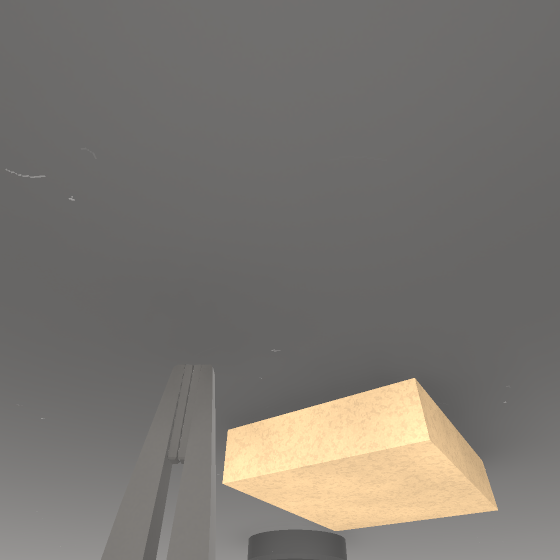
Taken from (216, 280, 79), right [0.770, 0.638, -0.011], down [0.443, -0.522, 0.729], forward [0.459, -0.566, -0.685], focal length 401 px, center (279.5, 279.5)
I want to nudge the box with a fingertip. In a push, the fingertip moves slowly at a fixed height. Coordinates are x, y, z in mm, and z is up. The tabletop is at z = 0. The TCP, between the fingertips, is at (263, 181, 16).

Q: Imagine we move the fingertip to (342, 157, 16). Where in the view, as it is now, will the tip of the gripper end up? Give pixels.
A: (327, 453)

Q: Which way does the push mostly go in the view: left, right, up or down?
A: right

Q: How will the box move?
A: It slides along with almost no turn.

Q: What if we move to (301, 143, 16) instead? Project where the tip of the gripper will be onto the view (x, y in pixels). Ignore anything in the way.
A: (228, 438)

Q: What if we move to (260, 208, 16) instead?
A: (239, 321)

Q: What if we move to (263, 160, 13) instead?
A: (163, 384)
